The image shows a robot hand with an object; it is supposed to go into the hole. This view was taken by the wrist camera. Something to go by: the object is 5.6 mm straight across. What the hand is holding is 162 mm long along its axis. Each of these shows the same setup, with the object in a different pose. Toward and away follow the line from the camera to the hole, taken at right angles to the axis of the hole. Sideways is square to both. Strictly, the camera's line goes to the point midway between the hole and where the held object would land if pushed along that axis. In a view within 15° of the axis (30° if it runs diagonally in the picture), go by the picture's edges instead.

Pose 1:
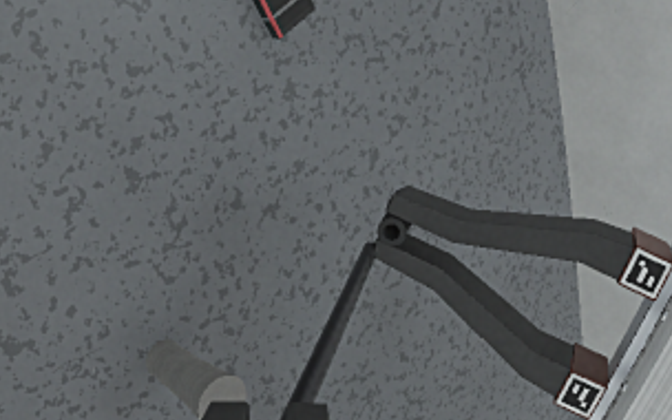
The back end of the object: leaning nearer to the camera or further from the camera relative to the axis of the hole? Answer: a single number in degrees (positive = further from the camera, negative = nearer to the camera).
-1
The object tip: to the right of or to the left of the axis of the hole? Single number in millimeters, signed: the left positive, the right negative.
4
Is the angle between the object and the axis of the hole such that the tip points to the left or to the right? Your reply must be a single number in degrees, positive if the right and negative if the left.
-2
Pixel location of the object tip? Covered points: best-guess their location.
(370, 248)

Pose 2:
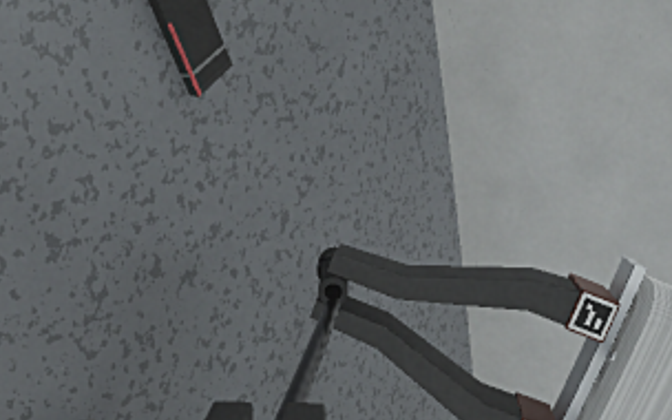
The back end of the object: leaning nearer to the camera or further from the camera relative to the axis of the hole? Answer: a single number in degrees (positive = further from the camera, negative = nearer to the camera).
-4
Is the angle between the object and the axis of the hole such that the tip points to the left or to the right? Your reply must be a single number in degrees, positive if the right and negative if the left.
4
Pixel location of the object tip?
(332, 306)

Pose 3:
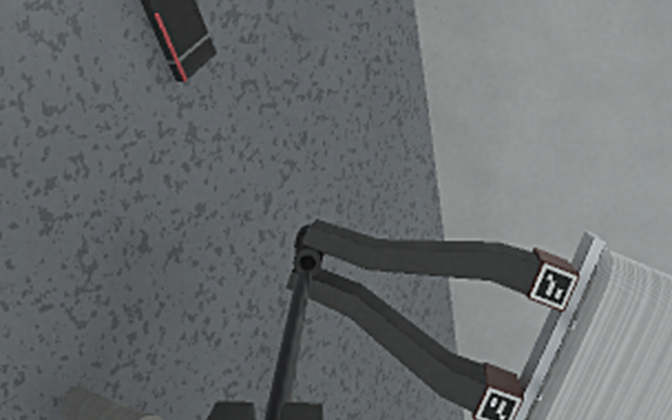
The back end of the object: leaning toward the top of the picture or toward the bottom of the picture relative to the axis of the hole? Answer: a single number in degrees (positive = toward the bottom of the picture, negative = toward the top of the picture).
0
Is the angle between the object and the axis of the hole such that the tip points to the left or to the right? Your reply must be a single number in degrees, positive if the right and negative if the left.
0
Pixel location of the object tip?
(303, 277)

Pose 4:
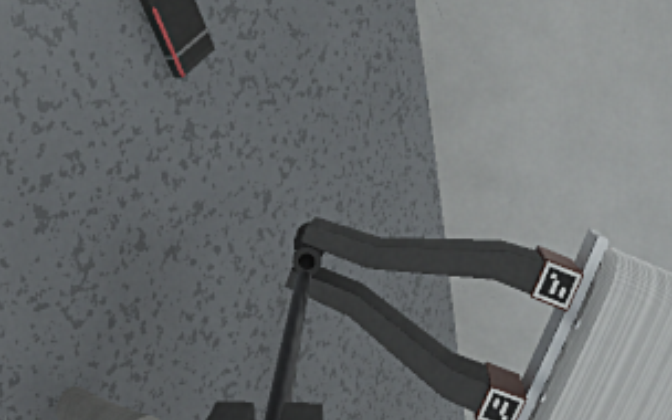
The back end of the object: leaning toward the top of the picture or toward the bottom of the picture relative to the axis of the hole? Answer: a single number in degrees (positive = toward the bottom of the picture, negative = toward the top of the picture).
0
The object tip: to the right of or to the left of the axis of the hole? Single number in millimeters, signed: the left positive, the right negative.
0
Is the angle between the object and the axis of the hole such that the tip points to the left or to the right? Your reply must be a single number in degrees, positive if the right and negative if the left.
0
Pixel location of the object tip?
(303, 277)

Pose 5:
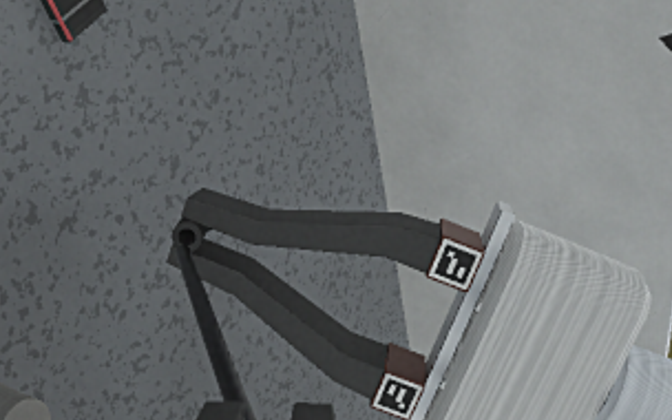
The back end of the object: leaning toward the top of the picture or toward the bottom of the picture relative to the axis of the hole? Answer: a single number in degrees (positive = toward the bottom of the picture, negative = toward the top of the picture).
1
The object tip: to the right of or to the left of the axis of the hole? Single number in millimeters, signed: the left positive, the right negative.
-1
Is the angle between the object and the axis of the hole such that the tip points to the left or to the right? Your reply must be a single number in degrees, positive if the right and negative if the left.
-17
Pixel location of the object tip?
(183, 252)

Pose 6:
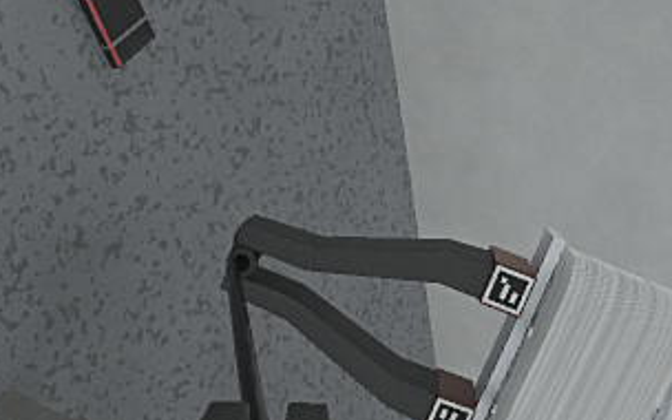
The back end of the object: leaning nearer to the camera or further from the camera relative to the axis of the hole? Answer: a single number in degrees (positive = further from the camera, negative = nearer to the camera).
-5
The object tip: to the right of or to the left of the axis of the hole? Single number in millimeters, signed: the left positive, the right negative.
2
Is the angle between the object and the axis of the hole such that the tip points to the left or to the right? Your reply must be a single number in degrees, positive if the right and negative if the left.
-9
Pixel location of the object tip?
(232, 269)

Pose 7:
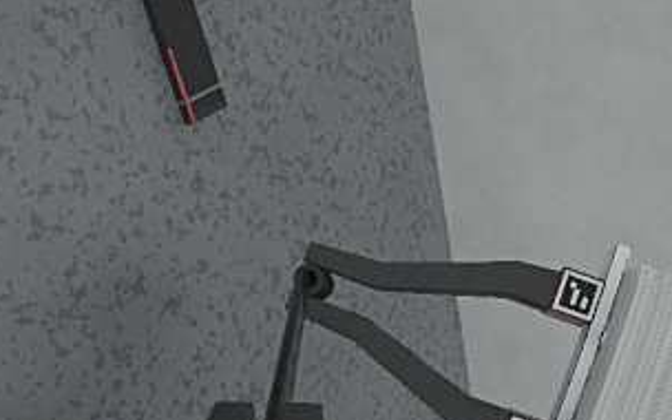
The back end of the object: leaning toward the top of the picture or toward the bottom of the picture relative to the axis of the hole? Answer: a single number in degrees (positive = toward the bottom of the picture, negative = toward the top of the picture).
18
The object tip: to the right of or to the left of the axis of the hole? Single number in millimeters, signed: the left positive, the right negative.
1
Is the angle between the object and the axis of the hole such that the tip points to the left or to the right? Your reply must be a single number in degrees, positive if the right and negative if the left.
-2
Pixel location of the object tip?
(303, 277)

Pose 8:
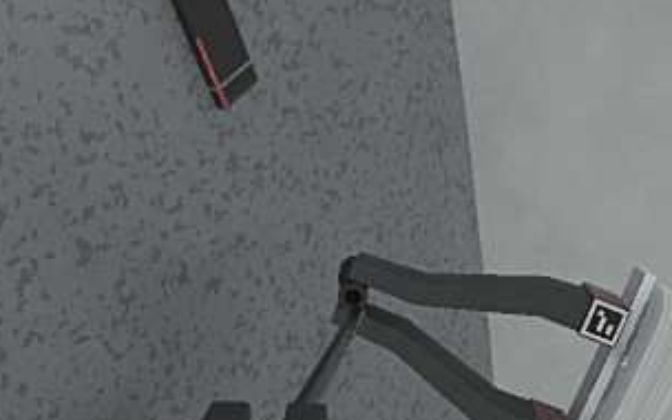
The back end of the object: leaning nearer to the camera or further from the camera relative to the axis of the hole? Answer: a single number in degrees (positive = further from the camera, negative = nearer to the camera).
-3
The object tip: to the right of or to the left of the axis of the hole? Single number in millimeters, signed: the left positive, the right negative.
-2
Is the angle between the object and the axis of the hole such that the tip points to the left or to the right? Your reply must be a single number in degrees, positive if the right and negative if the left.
6
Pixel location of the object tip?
(357, 312)
